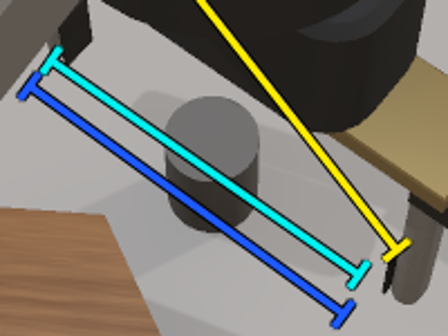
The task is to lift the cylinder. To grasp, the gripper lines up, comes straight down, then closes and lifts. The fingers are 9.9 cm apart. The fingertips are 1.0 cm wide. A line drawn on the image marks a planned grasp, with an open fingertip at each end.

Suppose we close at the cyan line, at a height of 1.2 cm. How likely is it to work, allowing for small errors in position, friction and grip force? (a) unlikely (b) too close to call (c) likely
c
